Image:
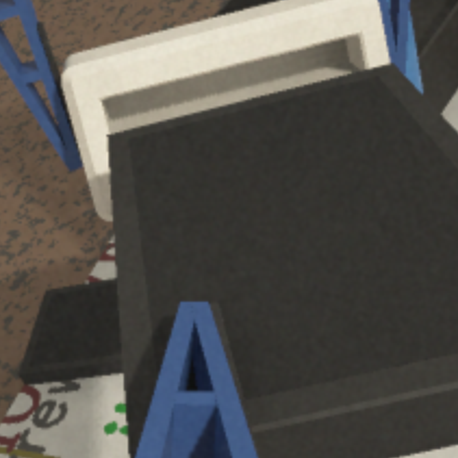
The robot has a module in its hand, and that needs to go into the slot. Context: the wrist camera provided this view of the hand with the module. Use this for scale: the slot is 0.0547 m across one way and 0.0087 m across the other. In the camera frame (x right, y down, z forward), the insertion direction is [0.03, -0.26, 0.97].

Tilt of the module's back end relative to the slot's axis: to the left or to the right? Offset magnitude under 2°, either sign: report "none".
none

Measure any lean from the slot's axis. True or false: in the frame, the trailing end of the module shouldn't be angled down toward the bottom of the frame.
True

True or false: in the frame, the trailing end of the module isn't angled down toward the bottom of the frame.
False

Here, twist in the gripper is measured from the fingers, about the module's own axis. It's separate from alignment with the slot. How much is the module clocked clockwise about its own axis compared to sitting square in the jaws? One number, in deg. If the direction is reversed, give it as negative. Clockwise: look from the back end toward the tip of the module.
-16

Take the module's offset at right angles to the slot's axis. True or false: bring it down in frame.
False

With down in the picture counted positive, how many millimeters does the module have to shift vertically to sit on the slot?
-0.9 mm

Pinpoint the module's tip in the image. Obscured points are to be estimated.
(251, 117)

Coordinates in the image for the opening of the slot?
(233, 88)

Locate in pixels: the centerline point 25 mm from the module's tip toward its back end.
(275, 171)

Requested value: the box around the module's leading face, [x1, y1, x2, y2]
[109, 64, 396, 168]

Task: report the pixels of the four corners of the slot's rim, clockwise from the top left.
(100, 100), (359, 35), (367, 75), (111, 139)

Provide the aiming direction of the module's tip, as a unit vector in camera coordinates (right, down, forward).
[0.01, -0.37, 0.93]

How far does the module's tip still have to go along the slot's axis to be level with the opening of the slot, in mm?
Can't tell exactly from nearly end-on: about 16 to 39 mm. A look from the side would help.

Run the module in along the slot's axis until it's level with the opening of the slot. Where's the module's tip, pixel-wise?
(236, 92)
